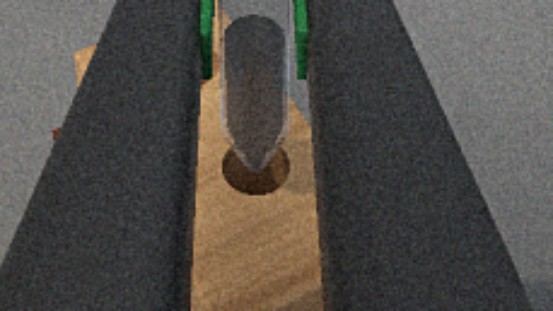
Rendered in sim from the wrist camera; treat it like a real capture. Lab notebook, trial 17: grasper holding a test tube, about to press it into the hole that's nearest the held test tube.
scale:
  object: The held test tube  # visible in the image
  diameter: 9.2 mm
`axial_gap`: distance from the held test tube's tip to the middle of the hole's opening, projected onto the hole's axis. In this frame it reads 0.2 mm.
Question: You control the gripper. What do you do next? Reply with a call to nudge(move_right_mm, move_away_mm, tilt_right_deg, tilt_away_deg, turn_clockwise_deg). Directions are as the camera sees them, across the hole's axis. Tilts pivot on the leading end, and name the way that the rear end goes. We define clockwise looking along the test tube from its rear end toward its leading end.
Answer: nudge(0.1, 0.2, 0, 0, 0)

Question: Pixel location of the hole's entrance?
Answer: x=256, y=165

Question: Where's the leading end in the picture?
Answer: x=255, y=166

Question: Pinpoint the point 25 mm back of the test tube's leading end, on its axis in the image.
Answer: x=254, y=36

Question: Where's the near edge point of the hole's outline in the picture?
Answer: x=256, y=195

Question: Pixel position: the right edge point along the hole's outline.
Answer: x=290, y=165

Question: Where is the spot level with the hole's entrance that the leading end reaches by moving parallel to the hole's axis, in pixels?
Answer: x=255, y=167
